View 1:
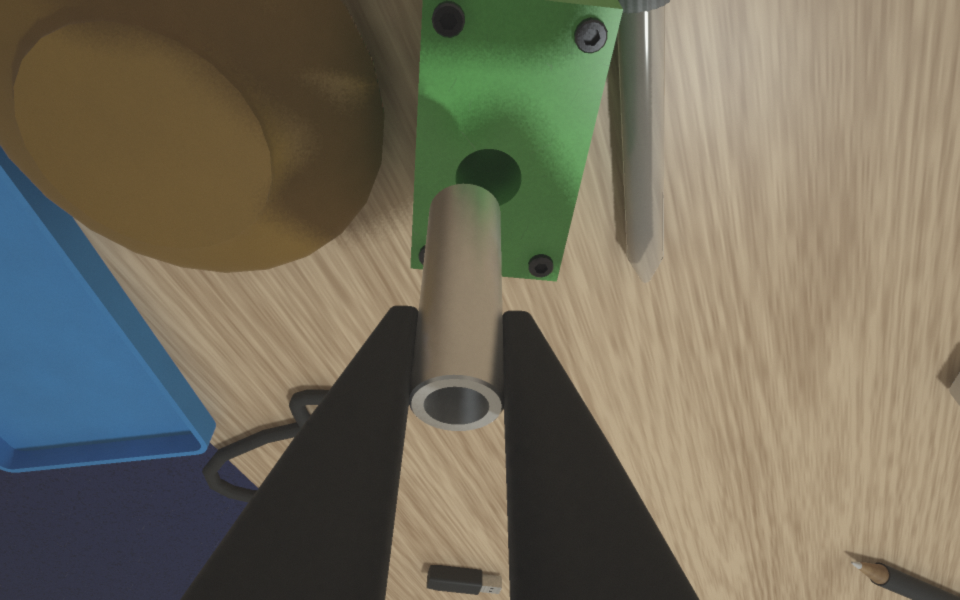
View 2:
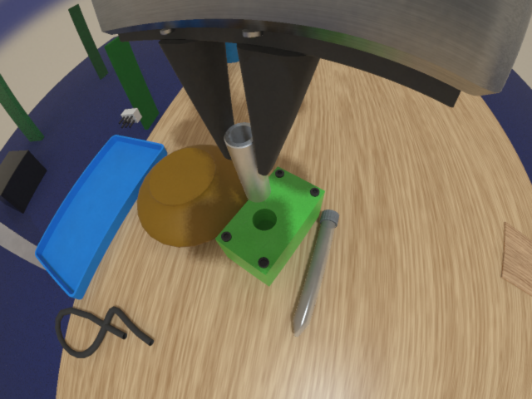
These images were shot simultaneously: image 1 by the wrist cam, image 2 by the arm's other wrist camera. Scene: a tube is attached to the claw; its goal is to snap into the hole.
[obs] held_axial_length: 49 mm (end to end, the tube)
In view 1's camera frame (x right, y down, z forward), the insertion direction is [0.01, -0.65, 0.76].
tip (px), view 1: x=464, y=213
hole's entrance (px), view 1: x=488, y=179
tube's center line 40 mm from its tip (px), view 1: x=458, y=362
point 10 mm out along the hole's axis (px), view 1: x=488, y=200
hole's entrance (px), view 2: x=264, y=219
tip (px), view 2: x=258, y=191
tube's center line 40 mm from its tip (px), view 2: x=245, y=147
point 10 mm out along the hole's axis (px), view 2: x=263, y=212
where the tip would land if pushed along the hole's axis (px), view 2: x=261, y=210
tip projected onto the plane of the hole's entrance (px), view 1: x=467, y=160

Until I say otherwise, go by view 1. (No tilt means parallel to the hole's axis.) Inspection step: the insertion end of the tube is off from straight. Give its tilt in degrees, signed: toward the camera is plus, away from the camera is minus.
5°

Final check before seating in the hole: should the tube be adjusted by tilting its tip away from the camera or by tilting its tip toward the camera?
It should be adjusted by tilting its tip 5° away from the camera.

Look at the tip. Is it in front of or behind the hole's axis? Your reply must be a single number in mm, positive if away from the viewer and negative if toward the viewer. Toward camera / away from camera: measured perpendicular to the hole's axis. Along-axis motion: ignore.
-4.9

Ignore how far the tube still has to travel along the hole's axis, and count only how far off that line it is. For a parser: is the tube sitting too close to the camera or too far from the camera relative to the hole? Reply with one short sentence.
It is too close to the camera.

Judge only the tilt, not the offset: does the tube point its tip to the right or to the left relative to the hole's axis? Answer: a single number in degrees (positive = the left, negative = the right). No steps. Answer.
0

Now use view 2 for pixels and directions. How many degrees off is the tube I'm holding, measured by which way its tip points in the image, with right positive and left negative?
3°

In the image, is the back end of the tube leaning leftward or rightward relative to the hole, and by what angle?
Leftward, 3°
